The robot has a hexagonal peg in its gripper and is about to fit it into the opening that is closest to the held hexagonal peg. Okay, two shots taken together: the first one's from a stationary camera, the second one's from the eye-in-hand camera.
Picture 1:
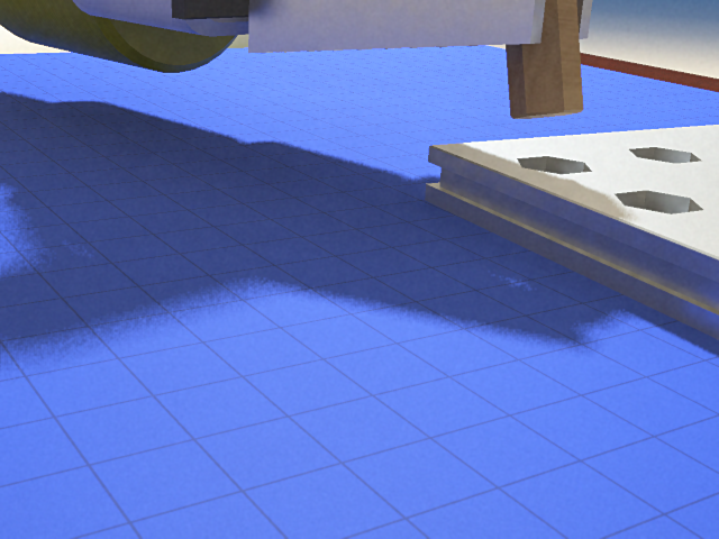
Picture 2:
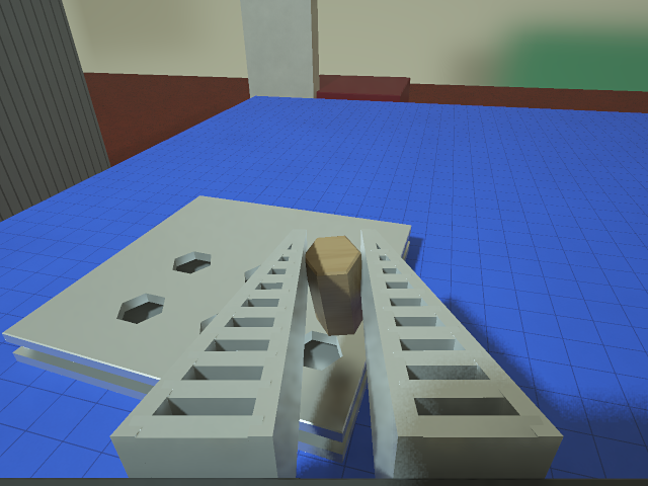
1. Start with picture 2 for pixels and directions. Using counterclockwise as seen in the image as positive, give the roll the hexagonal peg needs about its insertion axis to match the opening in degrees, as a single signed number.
-18

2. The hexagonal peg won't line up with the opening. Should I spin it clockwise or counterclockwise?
Spin it 18° clockwise.

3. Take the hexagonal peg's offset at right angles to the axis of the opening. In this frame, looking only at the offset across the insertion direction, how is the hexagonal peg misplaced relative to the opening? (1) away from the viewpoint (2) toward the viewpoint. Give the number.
1

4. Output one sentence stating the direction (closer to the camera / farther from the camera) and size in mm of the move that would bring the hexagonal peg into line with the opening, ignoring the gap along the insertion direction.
Move it 1.7 mm closer to the camera.

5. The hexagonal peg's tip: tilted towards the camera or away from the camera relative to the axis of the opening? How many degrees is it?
away, 16°

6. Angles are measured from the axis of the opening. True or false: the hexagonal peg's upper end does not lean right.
true

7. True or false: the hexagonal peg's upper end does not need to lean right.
false
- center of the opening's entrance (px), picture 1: (553, 164)
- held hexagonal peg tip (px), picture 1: (546, 115)
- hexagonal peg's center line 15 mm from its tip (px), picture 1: (542, 51)
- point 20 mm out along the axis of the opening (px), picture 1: (563, 84)
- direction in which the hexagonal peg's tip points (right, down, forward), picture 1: [0.08, 0.99, 0.08]
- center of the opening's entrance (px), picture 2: (316, 349)
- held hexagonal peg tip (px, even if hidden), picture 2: (341, 317)
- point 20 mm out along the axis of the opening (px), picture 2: (314, 306)
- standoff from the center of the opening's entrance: 13.5 mm
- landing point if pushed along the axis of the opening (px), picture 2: (340, 345)
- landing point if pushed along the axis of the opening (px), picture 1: (540, 171)

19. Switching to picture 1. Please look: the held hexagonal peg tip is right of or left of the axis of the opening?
left
